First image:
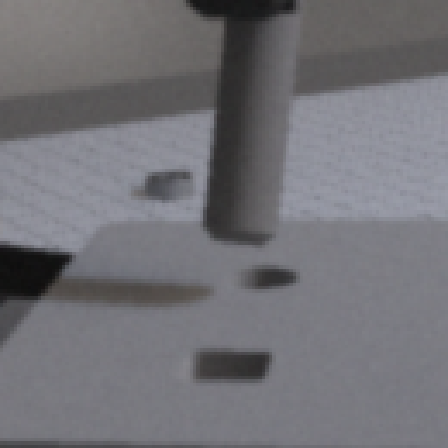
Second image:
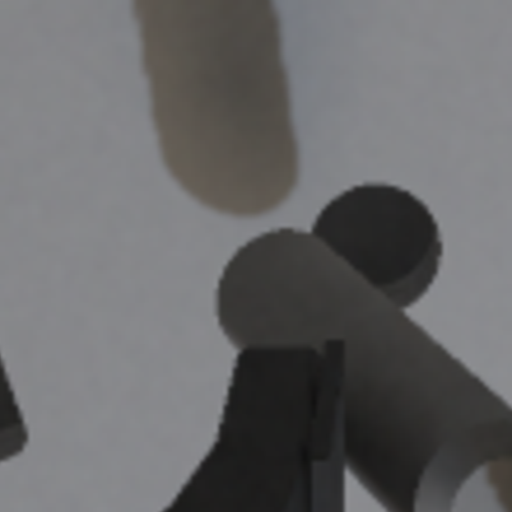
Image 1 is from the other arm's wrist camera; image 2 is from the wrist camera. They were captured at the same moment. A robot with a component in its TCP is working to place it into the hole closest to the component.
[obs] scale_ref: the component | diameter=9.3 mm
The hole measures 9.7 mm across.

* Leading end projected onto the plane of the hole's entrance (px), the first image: [240, 294]
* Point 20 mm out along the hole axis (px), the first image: [255, 125]
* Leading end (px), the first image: [238, 243]
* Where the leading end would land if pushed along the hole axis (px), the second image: [273, 263]
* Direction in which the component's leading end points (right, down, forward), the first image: [-0.11, 0.99, 0.01]
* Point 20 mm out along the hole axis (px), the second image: [386, 330]
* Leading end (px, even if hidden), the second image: [273, 288]
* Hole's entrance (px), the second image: [374, 250]
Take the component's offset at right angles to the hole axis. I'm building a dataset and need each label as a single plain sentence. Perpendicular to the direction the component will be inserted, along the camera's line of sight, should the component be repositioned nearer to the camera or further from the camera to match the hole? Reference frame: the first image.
It should be repositioned further from the camera.
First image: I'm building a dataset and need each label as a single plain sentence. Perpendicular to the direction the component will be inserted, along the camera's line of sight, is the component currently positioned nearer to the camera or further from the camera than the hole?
It is positioned nearer to the camera.
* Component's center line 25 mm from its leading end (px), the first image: [260, 41]
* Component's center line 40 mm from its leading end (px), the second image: [473, 484]
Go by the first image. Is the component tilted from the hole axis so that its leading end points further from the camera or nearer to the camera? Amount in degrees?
Nearer, 14°
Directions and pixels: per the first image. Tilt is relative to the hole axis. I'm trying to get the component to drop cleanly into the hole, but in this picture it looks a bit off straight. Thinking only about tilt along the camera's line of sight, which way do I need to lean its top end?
Toward the camera
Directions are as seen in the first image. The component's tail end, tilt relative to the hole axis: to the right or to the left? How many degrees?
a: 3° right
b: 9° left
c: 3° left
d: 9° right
d
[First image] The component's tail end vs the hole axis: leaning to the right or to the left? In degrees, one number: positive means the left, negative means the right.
-9
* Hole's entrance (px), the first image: [261, 278]
